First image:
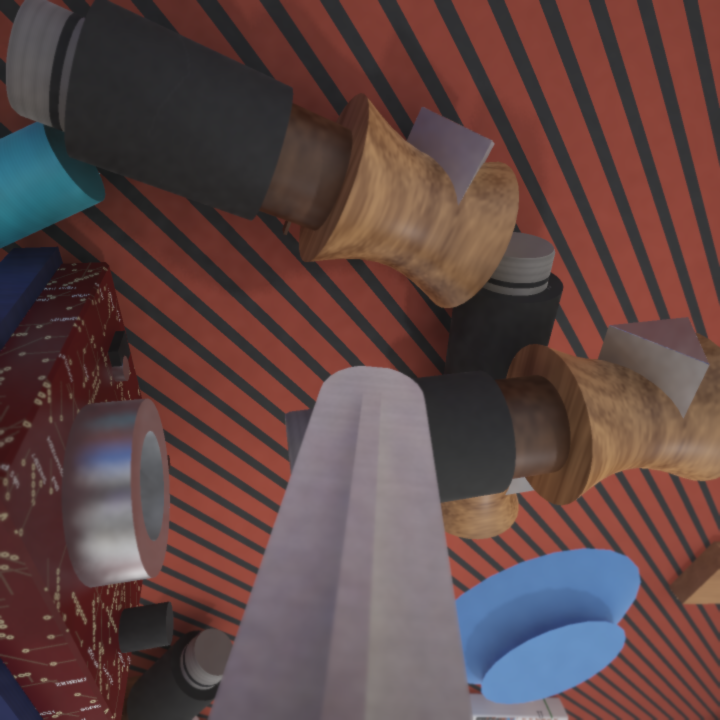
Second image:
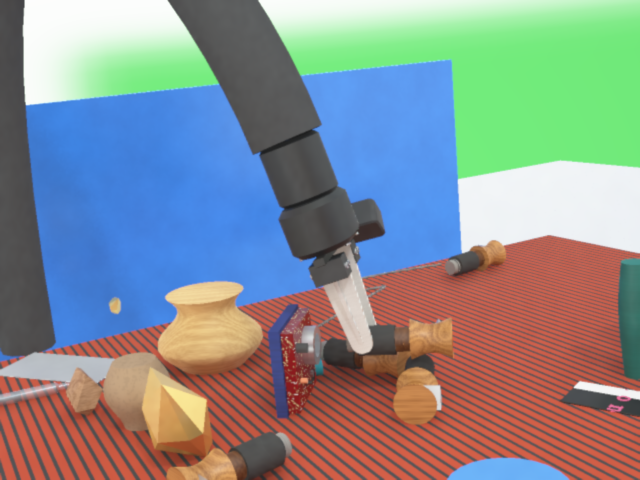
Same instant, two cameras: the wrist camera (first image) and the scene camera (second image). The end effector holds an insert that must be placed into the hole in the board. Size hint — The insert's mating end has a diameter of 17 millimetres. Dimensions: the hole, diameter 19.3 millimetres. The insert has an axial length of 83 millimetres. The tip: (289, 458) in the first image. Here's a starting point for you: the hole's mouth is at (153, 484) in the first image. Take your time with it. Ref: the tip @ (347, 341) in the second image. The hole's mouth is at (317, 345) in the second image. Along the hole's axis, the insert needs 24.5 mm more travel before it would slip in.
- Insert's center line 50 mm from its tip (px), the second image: (410, 339)
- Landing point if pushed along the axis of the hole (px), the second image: (318, 341)
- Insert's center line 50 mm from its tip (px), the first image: (539, 423)
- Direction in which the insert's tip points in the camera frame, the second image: [-0.98, 0.05, 0.19]
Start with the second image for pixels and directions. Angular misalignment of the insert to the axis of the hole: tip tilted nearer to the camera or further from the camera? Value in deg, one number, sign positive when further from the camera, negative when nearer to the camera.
-2
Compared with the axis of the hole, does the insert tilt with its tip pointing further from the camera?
No
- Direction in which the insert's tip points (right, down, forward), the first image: [-0.98, 0.10, -0.18]
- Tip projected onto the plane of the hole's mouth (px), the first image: (148, 474)
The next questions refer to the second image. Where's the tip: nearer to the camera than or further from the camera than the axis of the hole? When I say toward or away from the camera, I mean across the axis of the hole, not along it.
Further
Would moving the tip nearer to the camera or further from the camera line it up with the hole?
Nearer
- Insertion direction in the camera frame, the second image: [-0.97, 0.04, 0.22]
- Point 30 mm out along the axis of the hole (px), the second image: (354, 344)
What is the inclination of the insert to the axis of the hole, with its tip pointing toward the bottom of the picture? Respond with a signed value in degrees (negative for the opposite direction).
1
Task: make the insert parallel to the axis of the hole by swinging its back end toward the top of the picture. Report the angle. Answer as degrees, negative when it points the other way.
-1
